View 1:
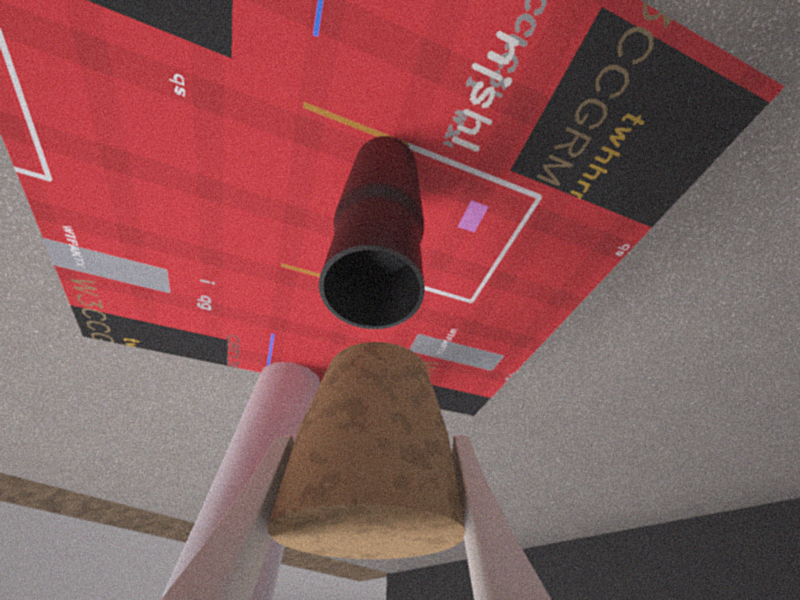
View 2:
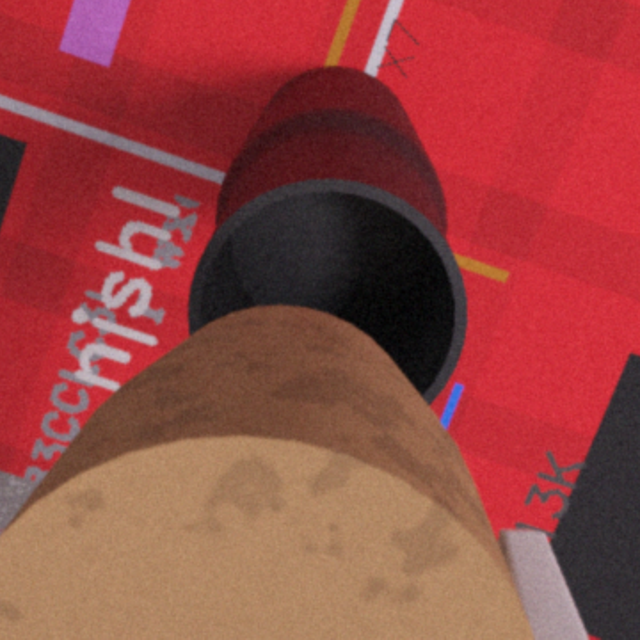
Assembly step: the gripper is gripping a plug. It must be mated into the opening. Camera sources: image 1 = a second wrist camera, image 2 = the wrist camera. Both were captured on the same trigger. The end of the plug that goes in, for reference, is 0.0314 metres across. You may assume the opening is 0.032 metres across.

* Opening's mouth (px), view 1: (372, 291)
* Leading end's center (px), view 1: (378, 374)
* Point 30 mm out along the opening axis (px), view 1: (364, 363)
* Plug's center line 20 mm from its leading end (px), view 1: (373, 455)
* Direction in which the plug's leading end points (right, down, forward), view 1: [0.00, -0.65, 0.76]
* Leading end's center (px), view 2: (280, 437)
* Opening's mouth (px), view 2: (327, 316)
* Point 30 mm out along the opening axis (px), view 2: (323, 430)
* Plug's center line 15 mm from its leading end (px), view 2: (266, 532)
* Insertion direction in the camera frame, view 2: [0.00, -0.15, 0.99]
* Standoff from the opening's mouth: 3.29 cm
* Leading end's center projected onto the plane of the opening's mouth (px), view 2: (297, 310)
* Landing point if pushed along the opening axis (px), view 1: (383, 293)
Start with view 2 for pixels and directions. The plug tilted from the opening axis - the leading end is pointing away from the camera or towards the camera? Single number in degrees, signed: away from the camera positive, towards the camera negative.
1
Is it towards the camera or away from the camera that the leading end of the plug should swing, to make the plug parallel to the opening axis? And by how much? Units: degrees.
1 degree towards
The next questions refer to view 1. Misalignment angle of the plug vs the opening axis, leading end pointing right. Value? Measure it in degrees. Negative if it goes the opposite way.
0
